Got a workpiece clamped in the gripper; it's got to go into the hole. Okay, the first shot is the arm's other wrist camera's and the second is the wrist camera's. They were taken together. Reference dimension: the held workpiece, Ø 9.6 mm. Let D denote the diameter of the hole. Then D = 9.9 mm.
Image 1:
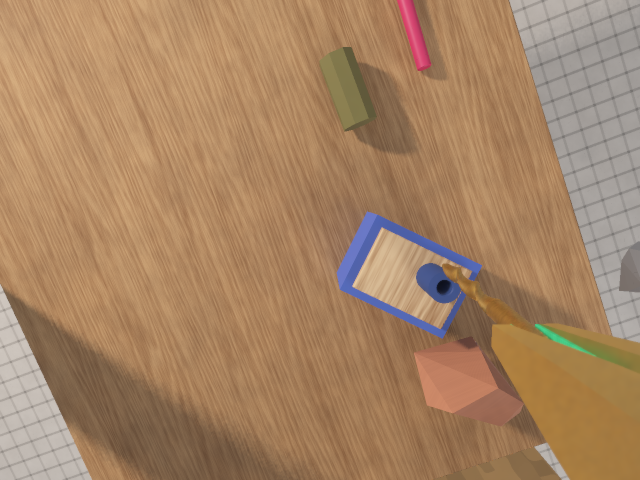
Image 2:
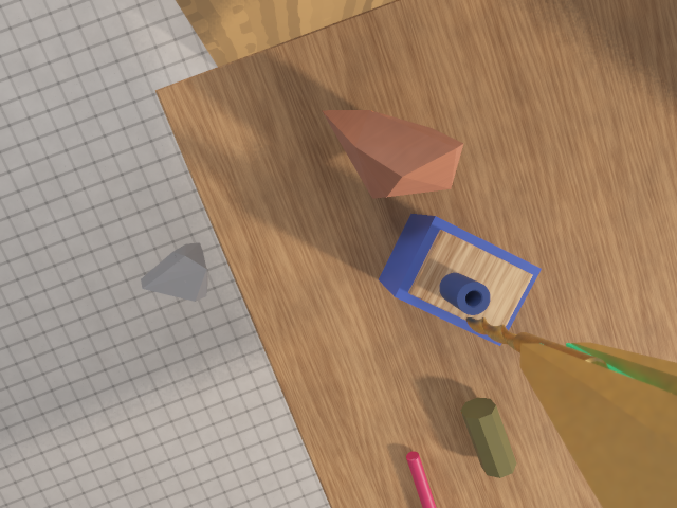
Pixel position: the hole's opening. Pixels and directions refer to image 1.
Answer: (444, 287)
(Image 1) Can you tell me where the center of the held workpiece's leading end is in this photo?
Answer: (448, 267)
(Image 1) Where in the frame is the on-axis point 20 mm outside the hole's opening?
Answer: (455, 295)
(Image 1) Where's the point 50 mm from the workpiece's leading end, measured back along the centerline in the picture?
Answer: (485, 299)
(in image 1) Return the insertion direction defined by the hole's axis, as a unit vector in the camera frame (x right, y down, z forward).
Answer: [0.02, -0.11, 0.99]
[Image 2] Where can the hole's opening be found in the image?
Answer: (473, 298)
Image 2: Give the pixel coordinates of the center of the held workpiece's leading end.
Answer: (473, 321)
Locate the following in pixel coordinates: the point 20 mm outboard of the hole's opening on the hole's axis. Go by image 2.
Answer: (488, 307)
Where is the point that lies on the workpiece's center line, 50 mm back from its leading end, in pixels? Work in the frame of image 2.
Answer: (512, 338)
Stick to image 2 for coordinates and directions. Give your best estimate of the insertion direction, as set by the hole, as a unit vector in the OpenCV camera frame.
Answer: [-0.06, -0.12, 0.99]
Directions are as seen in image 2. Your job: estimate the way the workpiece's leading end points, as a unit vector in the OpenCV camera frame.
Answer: [-0.02, 0.02, 1.00]
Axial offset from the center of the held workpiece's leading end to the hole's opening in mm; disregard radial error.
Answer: 2.9 mm
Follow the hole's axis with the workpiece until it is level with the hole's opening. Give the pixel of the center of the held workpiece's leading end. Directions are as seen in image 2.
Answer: (471, 320)
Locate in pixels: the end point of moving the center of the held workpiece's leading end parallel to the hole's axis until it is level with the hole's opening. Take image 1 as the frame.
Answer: (447, 266)
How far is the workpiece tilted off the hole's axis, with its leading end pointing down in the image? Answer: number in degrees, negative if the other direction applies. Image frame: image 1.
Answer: -8.1
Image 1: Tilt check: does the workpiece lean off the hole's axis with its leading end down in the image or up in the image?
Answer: Up
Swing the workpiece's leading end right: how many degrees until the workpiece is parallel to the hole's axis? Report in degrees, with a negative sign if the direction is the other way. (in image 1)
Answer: 2.6
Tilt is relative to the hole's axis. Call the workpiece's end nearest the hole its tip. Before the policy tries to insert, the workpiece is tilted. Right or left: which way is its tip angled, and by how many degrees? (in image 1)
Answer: Left, 2.6 degrees
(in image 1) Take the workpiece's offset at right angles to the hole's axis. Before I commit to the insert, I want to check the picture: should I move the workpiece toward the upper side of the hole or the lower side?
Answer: Move it toward the lower side in the picture.
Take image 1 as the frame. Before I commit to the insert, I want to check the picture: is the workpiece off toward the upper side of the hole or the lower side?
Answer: It's off toward the upper side in the picture.
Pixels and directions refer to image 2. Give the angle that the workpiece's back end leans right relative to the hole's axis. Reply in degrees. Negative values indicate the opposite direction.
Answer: -2.6
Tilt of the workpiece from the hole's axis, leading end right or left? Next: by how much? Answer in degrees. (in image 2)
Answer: Right, 2.6°
